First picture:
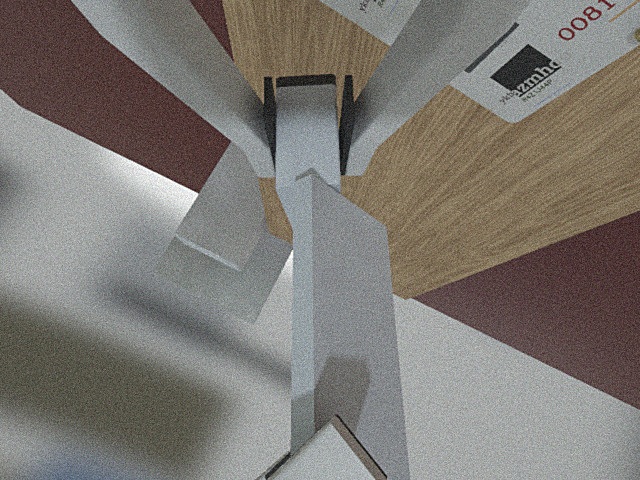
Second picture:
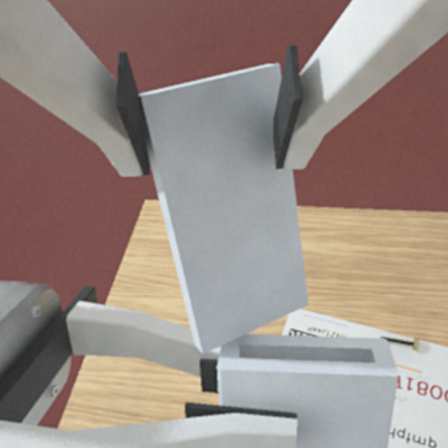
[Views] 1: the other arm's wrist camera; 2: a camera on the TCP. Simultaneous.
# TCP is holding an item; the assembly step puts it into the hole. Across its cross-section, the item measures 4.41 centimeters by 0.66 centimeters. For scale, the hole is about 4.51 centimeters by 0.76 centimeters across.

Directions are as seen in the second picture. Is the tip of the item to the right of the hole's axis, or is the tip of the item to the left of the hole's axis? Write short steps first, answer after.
Tip at (253,324), hole at (304,353)
Gap along the axis ≈ 3.1 mm
Pushed straight in, it lands at (253,332)
Its miss has a component of 51.4 px left
Scale that way ≈ 2.88 px/mm
Offset = 51.4 / 2.88 = 17.8 mm
So: Left
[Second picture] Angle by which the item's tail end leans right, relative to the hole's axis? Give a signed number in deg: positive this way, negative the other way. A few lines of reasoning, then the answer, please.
Tip at (253,324)
50 mm back along its center line: (229,193)
If it were straight, that would be at (252,191)
The difference has a component of 22.2 px left
At about 3.16 px/mm, that's 22.2 / 3.16 = 7.0 mm
Its tail end leans asin(7.0 / 50) = 8° that way, so its tip points right
So: -8
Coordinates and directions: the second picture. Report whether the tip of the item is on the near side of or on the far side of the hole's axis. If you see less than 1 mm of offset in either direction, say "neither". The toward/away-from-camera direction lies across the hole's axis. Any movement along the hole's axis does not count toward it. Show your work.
The second picture: tip at (253,324), hole at (304,353)
The first picture: tip at (345,206), hole at (314,216)
Let g be the gap along the axis, d the offset away from the second picture's camera, and s the offset to the right in the second picture
s ≈ -17.8 mm
In the second picture it looks 8.5 mm out along the axis: 0.8 g + 0.6 d + 0.04 s = 8.5
In the first picture it looks 10.2 mm across the axis (right is positive): 1.0 d + 0.05 s = 10.2
Solving: g = 3.2 mm, d = 11.1 mm
So: Far side
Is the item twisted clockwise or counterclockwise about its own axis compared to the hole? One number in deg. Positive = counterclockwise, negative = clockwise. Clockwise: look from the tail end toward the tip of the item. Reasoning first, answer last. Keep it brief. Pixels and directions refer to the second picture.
Across its tip, its midline runs from (199,349) to (303,301)
Matched to the hole, that would run from (194,330) to (315,319)
So it's rolled about 34° counterclockwise
So: 34
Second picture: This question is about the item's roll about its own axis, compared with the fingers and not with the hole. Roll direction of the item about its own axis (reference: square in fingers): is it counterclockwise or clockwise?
Counterclockwise
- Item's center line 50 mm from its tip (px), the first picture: (353,368)
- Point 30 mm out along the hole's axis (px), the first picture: (316,296)
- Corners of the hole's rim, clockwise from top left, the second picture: (238,344), (371,348), (375,363), (237,357)
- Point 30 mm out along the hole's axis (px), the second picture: (308,274)
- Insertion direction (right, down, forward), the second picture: [0.04, 0.90, 0.42]
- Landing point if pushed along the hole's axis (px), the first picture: (344,197)
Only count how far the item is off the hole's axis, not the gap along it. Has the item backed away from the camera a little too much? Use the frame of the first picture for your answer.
No
